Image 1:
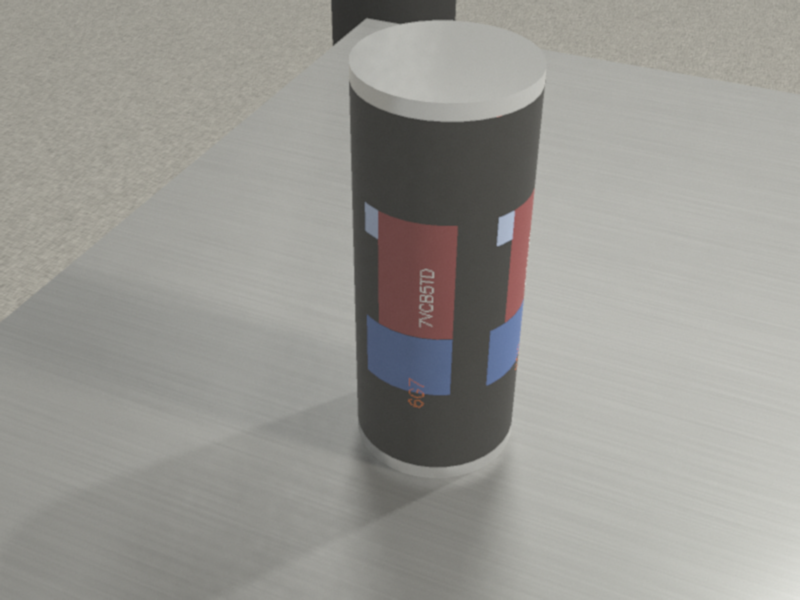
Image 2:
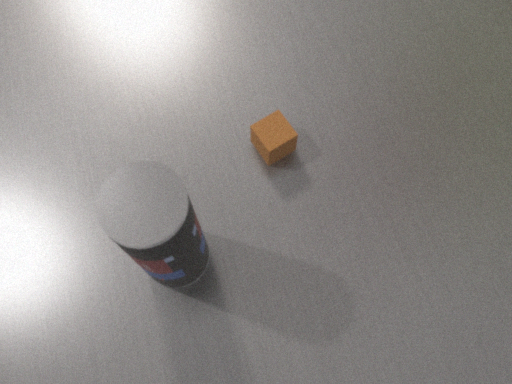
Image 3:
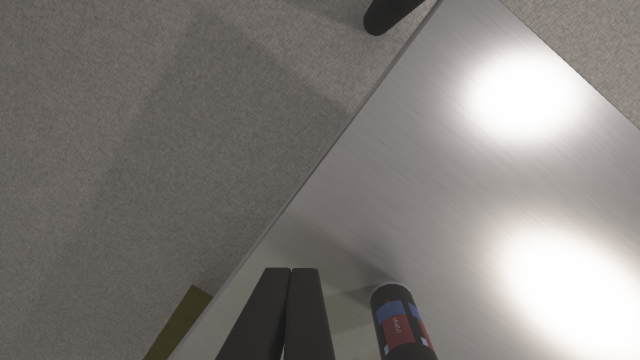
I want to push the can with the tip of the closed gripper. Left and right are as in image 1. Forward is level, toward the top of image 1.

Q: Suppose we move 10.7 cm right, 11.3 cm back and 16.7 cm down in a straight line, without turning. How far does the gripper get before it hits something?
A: All the way
